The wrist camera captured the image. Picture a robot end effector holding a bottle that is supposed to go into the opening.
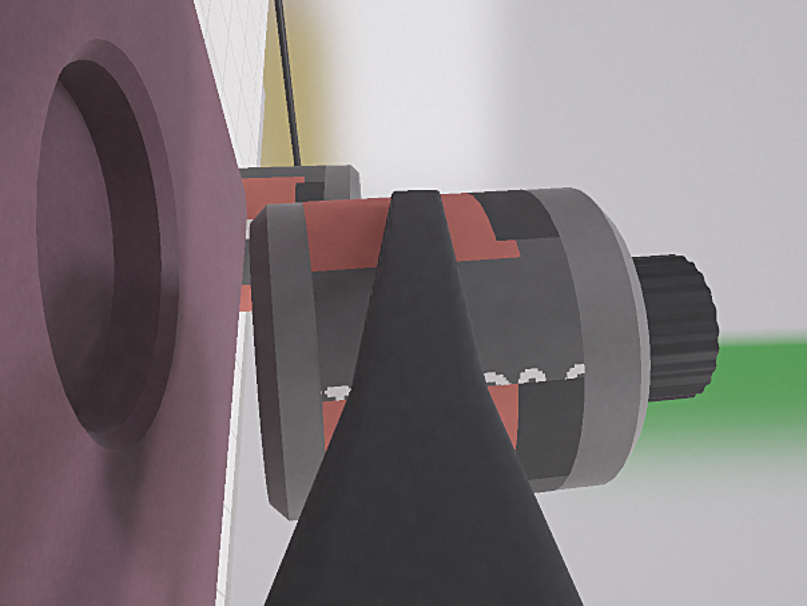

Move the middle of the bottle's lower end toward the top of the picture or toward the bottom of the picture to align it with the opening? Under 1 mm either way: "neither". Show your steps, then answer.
Leading end at [260, 361], opening at [126, 248]
Gap along the axis ≈ 13.7 mm
Pushed straight in, it lands at [142, 365]
Its miss has a component of 117.7 px toward the bottom of the picture
Scale that way ≈ 8.87 px/mm
Offset = 117.7 / 8.87 = 13.3 mm
=> Up
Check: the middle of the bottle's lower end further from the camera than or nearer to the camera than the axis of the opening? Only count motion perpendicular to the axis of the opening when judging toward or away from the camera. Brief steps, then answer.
Leading end at [260, 361], opening at [126, 248]
Gap along the axis ≈ 13.7 mm
Pushed straight in, it lands at [142, 365]
Its miss has a component of 13.4 px further from the camera
Scale that way ≈ 2.87 px/mm
Offset = 13.4 / 2.87 = 4.7 mm
=> Further
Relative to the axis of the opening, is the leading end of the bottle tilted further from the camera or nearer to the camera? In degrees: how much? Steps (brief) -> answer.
Leading end at [260, 361]
50 mm back along its center line: [664, 327]
If it were straight, that would be at [689, 347]
The difference has a component of 20.6 px further from the camera
At about 3.21 px/mm, that's 20.6 / 3.21 = 6.4 mm
Its tail end leans asin(6.4 / 50) = 7° that way, so its leading end points nearer to the camera
=> Nearer, 7°
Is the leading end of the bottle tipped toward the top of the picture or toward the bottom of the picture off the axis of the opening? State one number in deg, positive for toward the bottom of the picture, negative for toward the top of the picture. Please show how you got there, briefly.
Leading end at [260, 361]
50 mm back along its center line: [664, 327]
If it were straight, that would be at [689, 347]
The difference has a component of 18.3 px toward the top of the picture
At about 8.28 px/mm, that's 18.3 / 8.28 = 2.2 mm
Its tail end leans asin(2.2 / 50) = 3° that way, so its leading end points toward the bottom of the picture
=> 3
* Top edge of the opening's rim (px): [121, 67]
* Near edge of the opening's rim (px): [46, 231]
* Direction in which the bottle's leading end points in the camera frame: [-0.99, 0.07, -0.14]
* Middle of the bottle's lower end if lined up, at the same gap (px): [250, 244]
